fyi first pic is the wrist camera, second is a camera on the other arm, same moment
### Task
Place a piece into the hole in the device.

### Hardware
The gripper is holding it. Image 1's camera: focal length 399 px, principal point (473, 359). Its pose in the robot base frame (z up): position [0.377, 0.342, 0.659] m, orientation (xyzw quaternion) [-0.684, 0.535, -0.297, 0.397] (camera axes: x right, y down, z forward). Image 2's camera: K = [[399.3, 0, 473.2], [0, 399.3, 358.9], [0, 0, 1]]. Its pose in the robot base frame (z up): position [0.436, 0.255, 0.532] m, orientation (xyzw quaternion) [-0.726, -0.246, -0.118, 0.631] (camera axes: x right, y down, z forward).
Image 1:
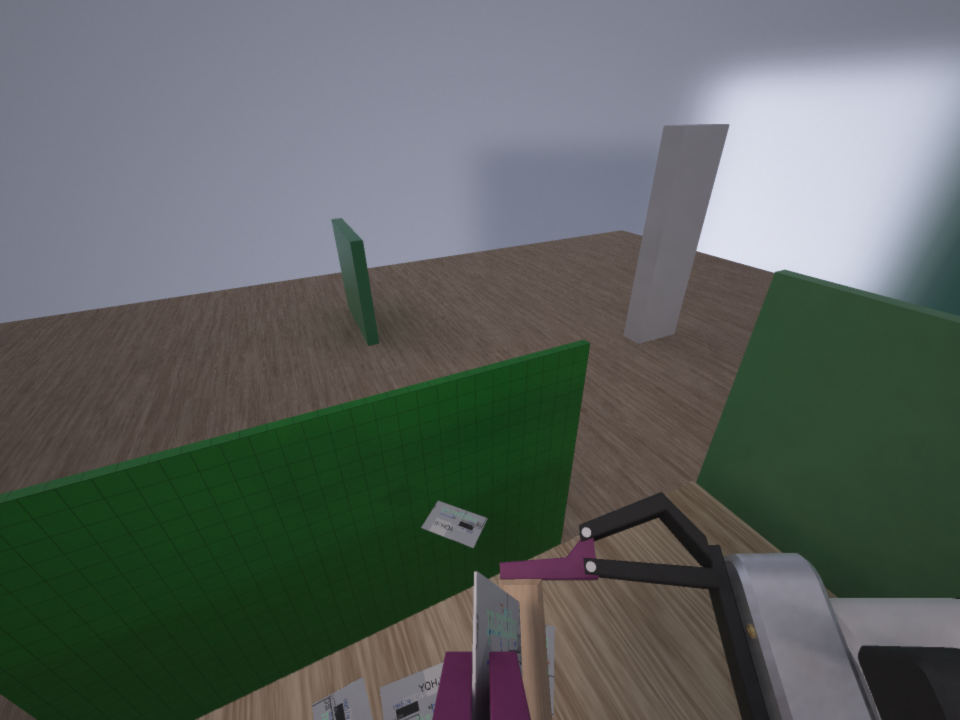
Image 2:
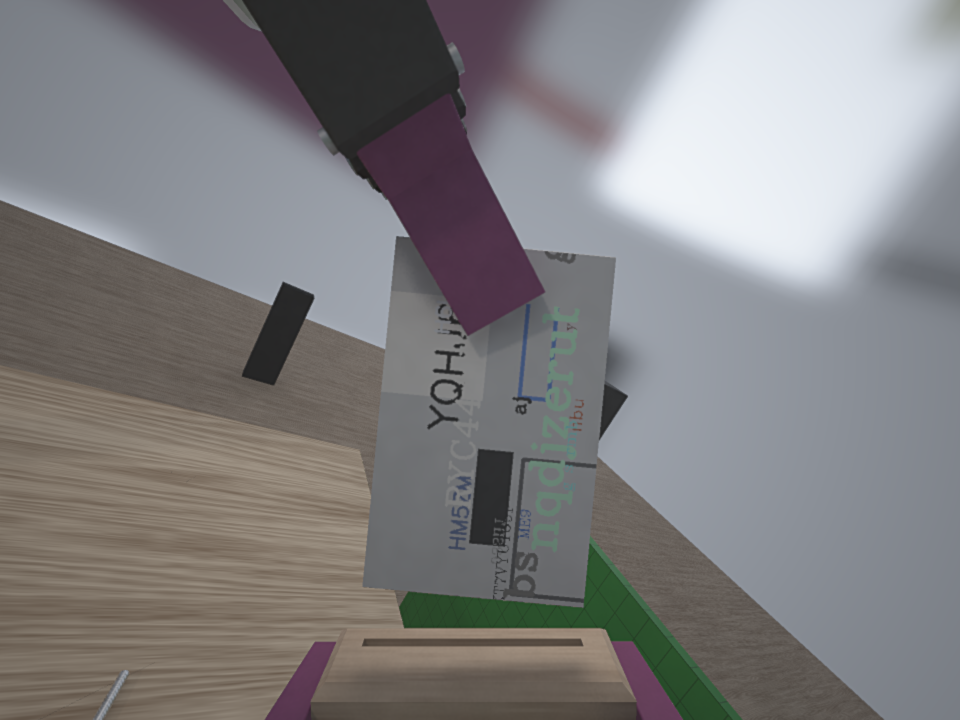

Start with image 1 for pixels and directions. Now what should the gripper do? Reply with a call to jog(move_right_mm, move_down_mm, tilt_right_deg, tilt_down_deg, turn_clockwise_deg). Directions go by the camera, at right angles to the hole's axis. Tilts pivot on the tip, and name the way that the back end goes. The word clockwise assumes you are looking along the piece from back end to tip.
jog(-2.6, 0.1, 5, 5, 0)
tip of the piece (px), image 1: (521, 679)
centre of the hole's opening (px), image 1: (516, 673)
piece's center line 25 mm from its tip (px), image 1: (512, 683)
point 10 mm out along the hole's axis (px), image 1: (515, 677)
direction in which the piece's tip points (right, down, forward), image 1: [0.23, 0.58, 0.79]
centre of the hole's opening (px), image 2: (472, 642)
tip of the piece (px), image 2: (472, 596)
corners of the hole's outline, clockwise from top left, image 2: (364, 638), (580, 638), (583, 646), (361, 646)
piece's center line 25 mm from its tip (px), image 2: (482, 494)
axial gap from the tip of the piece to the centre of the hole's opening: 14.1 mm
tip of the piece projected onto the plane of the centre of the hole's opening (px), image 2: (472, 650)
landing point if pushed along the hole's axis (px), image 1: (522, 673)
